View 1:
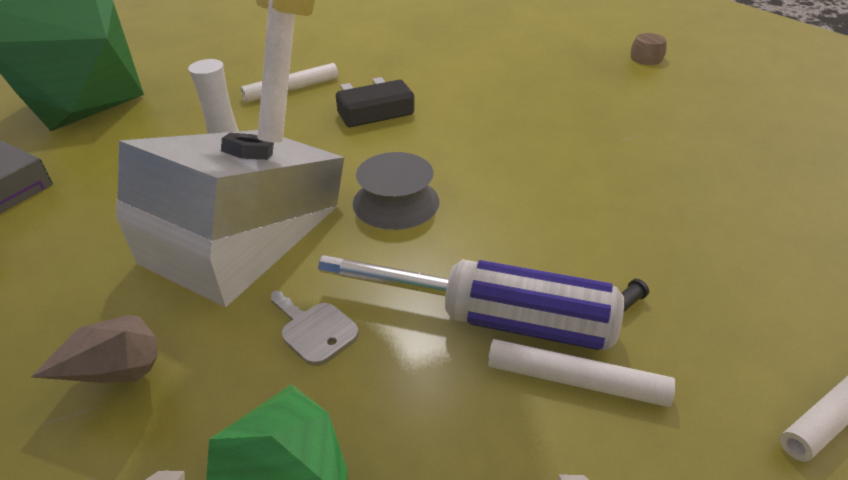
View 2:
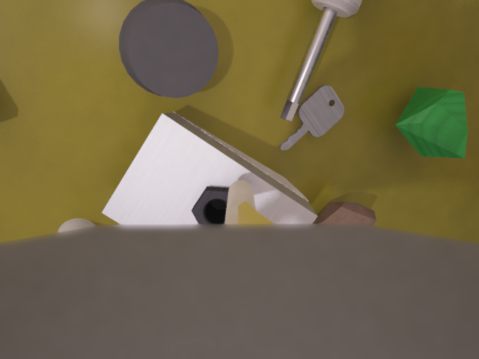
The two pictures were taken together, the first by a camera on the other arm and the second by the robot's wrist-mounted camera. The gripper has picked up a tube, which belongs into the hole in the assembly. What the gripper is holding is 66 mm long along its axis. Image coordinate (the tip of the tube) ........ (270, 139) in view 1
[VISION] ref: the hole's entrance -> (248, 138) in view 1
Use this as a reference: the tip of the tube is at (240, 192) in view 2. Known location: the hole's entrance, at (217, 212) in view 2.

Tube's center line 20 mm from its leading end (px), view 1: (274, 92)
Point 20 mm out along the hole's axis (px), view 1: (253, 94)
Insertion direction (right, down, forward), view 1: [-0.19, 0.92, 0.33]
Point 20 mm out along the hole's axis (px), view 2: (213, 227)
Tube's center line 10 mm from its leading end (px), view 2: (240, 198)
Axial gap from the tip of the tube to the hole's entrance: 3.8 mm
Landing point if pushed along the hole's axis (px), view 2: (240, 189)
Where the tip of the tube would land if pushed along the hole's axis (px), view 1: (269, 147)

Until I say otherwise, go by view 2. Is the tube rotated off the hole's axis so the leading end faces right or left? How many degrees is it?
Left, 1 degree

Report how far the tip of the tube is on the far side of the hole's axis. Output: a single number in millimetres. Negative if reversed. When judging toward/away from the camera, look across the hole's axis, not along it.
-12.1

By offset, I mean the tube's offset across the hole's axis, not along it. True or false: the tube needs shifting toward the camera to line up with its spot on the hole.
False

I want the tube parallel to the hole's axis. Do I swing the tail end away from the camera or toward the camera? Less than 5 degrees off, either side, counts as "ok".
ok
